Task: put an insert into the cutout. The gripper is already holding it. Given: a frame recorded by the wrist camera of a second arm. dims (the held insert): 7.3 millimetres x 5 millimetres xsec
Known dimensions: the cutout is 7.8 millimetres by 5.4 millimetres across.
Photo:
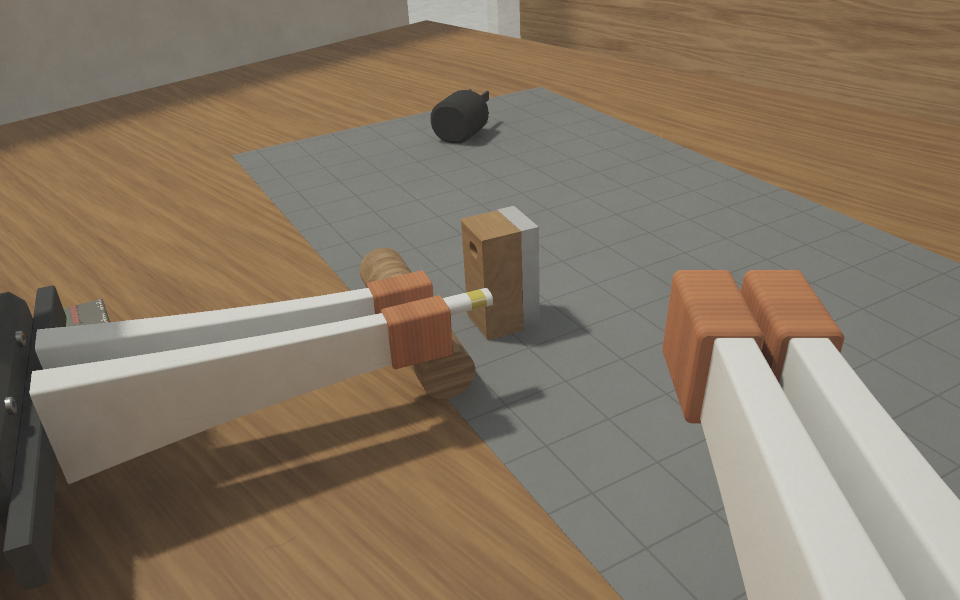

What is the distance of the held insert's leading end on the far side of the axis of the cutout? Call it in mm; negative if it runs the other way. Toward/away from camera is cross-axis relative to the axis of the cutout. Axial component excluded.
-32.0
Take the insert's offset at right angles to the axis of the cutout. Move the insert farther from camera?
Yes
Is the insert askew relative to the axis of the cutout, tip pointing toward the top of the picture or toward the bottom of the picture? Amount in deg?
Down, 1 deg
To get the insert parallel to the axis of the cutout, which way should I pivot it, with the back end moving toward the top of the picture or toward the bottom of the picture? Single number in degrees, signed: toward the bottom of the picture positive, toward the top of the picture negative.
+1
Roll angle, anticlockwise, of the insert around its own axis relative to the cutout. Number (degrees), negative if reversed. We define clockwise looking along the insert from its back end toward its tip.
-2
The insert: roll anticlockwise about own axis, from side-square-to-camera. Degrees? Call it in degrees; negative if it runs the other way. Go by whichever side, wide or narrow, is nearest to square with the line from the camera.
-34
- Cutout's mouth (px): (473, 249)
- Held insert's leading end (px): (489, 296)
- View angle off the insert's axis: 72 deg
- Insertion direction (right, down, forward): [0.92, -0.24, 0.32]
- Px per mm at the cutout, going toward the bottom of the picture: 2.6
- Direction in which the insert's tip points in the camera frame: [0.93, -0.23, 0.29]
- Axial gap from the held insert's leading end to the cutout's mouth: 9.7 mm
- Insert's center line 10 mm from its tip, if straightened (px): (462, 303)
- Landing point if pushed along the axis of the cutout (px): (514, 289)
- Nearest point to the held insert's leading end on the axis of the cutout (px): (450, 255)
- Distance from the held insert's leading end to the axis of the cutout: 36.7 mm
